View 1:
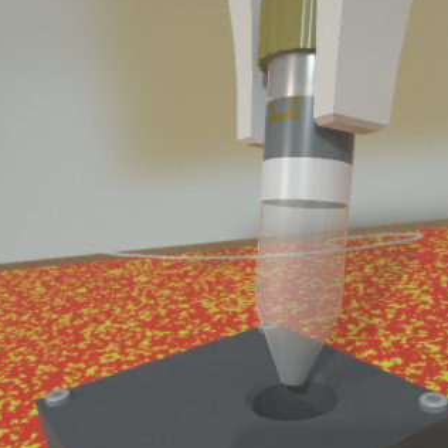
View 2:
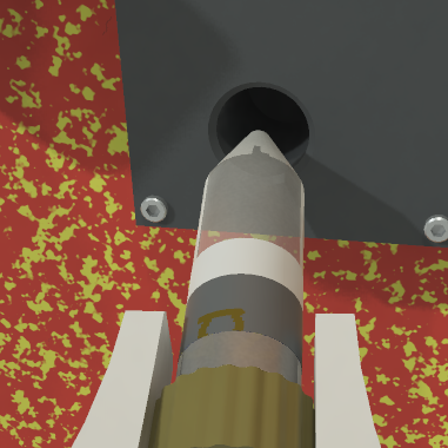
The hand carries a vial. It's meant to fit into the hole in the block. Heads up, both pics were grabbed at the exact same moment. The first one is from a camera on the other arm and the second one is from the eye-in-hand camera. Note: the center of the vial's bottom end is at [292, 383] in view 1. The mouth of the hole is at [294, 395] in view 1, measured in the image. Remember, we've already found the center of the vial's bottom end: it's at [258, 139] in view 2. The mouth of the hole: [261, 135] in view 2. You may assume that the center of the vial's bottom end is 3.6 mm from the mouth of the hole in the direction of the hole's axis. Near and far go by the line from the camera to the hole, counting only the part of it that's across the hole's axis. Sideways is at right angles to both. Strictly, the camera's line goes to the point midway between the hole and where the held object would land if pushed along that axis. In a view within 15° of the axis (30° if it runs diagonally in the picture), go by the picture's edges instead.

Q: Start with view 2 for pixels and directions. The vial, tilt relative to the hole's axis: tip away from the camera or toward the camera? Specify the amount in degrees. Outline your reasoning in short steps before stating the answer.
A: Tip at [258, 139]
50 mm back along its center line: [245, 298]
If it were straight, that would be at [208, 239]
The difference has a component of 42.8 px away from the camera
At about 4.6 px/mm, that's 42.8 / 4.6 = 9.3 mm
Its back end leans asin(9.3 / 50) = 11° that way, so its tip points toward the camera
So: 11° toward

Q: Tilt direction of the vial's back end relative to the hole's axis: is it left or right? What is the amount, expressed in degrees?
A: 13° right

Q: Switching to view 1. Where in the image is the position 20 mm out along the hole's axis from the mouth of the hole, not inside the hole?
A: [287, 323]

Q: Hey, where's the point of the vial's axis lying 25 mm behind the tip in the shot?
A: [299, 285]

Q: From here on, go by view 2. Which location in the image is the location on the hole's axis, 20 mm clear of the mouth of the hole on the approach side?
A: [244, 168]

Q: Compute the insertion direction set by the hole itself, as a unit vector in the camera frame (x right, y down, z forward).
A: [0.14, -0.47, 0.87]

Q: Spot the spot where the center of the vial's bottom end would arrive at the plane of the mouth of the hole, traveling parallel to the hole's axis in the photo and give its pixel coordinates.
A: [261, 134]

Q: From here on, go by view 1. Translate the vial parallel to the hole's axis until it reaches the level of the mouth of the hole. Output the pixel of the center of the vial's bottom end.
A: [293, 395]
